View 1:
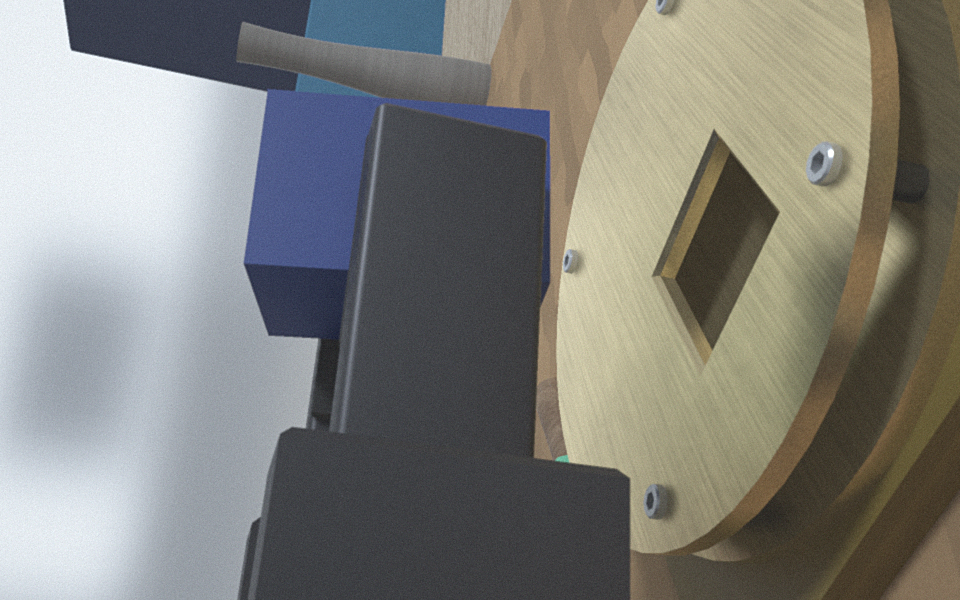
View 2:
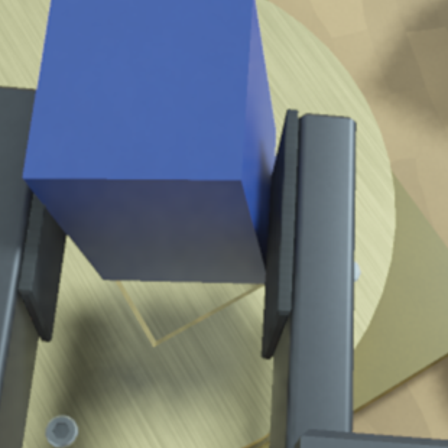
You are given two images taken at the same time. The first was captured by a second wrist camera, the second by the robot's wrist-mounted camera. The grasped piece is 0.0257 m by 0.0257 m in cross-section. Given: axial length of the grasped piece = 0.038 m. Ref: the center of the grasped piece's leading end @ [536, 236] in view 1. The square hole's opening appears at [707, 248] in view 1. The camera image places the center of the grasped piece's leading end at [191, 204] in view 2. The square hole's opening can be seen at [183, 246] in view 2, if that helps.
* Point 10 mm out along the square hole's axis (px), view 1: [647, 237]
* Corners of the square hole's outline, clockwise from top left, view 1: [713, 136], [774, 214], [700, 367], [654, 274]
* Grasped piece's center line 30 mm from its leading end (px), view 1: [326, 222]
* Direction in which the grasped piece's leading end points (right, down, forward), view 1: [1.00, 0.06, 0.08]
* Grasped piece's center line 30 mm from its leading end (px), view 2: [154, 113]
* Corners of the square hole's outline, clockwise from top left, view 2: [87, 222], [208, 161], [279, 271], [155, 339]
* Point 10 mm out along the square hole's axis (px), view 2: [183, 225]
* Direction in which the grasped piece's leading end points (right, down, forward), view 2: [0.12, 0.37, 0.92]
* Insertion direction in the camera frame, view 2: [-0.07, 0.39, 0.92]
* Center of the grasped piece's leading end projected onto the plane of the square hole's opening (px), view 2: [187, 267]
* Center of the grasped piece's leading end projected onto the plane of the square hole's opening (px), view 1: [712, 269]
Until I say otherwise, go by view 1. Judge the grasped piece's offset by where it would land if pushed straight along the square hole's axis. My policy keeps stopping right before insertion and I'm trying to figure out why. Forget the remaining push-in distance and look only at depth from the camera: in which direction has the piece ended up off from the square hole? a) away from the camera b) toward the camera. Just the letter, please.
b
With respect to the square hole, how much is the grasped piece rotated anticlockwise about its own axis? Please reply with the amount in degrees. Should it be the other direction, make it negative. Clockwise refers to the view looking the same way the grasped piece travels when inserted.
-35
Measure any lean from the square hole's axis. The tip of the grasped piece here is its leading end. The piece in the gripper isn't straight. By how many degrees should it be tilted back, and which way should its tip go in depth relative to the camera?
8°, tip away from the camera
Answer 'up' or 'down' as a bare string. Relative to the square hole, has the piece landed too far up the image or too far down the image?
down
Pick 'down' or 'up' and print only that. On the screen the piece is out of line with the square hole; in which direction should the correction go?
up
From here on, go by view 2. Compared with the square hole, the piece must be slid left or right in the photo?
Left
